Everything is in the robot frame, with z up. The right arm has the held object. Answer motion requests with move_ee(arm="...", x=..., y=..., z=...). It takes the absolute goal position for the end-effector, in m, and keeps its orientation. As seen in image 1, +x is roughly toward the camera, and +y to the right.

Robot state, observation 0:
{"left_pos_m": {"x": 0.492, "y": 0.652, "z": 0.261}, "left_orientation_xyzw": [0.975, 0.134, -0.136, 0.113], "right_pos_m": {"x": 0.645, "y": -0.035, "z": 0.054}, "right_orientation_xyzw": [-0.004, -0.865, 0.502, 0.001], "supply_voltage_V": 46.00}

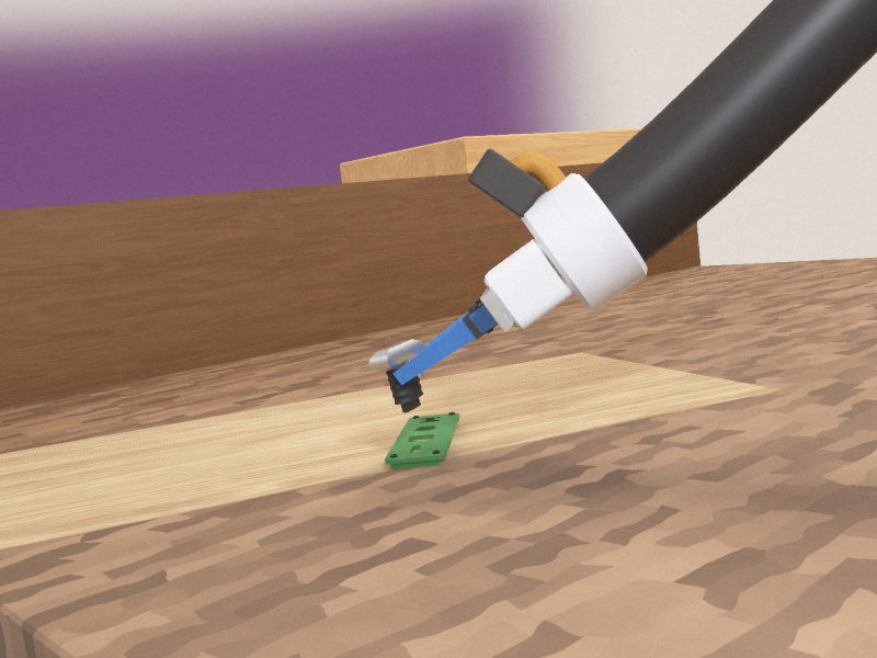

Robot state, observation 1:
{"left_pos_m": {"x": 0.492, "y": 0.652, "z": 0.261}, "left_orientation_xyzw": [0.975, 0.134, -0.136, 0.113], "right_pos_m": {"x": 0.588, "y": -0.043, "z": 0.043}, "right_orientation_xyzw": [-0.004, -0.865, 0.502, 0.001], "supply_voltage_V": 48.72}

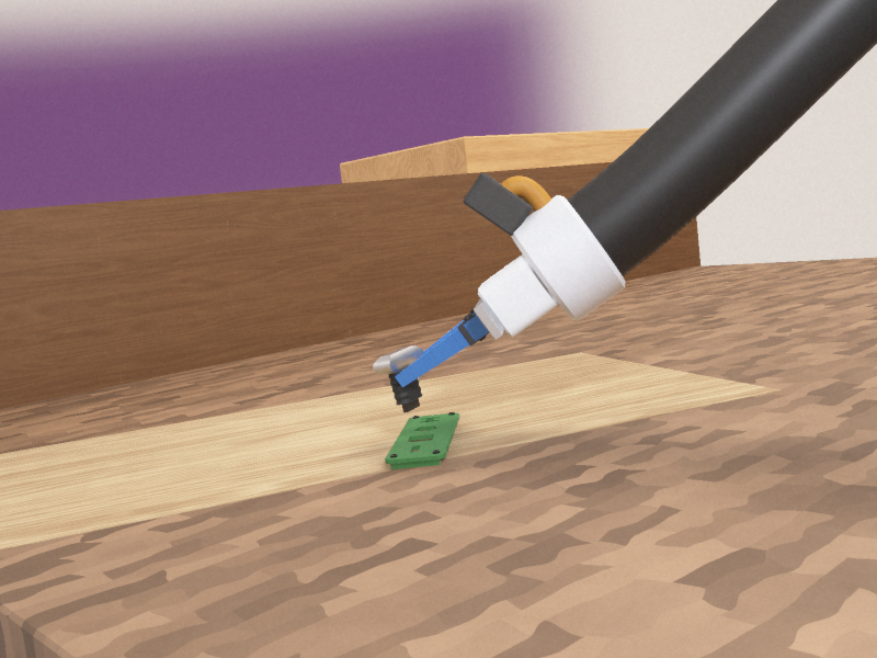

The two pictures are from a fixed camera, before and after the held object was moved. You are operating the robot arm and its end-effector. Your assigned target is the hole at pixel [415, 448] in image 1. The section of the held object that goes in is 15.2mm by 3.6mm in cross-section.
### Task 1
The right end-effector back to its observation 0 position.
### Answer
move_ee(arm="right", x=0.645, y=-0.035, z=0.054)

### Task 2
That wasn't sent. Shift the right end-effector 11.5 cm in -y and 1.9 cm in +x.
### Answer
move_ee(arm="right", x=0.607, y=-0.158, z=0.043)
